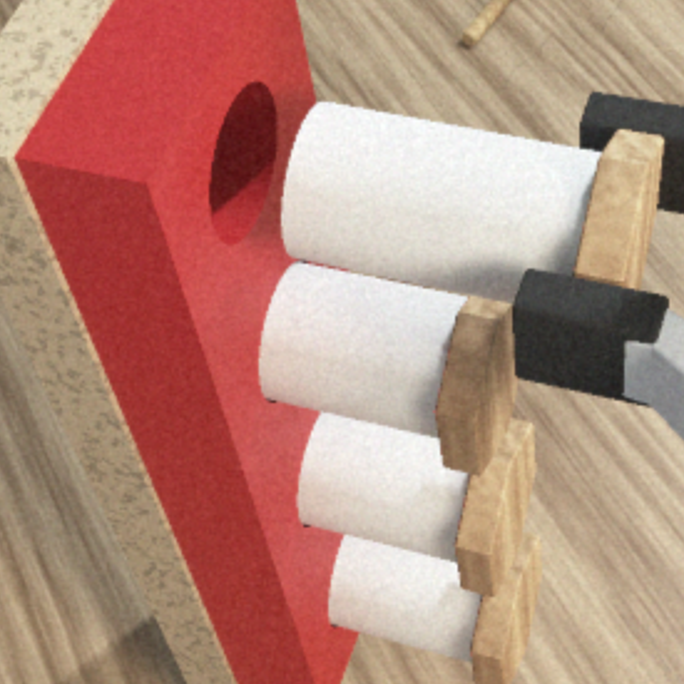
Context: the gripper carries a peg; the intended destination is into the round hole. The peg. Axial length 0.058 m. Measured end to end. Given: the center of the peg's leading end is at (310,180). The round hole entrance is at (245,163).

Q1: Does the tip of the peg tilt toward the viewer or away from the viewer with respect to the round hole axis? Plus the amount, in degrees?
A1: toward, 2.2°
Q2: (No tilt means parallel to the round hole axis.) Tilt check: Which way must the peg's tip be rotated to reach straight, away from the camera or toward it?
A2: The tip must be rotated 2.2° away from the camera.
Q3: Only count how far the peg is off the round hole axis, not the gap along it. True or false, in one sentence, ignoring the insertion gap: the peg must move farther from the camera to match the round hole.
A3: False, it must not move farther from the camera.
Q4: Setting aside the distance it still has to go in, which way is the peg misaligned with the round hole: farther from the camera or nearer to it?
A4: Farther
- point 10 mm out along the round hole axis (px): (298,173)
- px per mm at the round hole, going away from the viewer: 2.2
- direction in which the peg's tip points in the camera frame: [-0.95, -0.19, 0.25]
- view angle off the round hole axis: 68.1°
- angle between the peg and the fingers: 2.2°
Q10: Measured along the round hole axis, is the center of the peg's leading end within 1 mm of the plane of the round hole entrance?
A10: no
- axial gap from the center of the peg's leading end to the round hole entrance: 11.1 mm
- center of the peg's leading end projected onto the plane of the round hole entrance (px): (251,168)
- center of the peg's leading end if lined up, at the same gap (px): (304,174)
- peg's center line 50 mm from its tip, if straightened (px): (594,234)
